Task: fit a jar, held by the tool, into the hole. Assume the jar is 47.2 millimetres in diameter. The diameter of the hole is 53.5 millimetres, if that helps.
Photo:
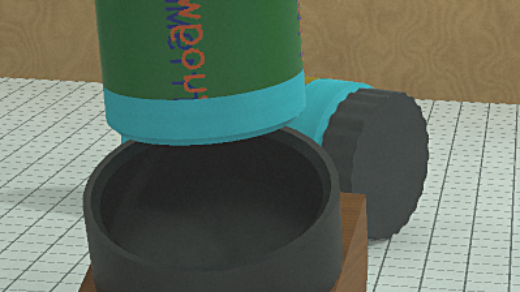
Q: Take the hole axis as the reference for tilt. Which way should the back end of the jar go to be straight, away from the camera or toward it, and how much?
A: Toward the camera, 20 degrees.
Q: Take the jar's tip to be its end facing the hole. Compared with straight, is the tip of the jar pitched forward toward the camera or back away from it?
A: The tip is pitched forward toward the camera.
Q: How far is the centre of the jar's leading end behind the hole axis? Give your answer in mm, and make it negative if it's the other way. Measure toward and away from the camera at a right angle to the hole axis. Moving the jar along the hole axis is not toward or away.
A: 8.1
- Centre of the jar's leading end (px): (206, 119)
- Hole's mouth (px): (210, 190)
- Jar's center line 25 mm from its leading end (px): (198, 14)
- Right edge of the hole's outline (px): (322, 178)
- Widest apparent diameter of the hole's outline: 224 px
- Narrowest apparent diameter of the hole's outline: 134 px
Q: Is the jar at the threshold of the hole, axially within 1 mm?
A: No
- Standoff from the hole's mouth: 14.9 mm
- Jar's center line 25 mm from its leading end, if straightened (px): (197, 29)
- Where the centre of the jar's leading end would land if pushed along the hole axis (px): (211, 170)
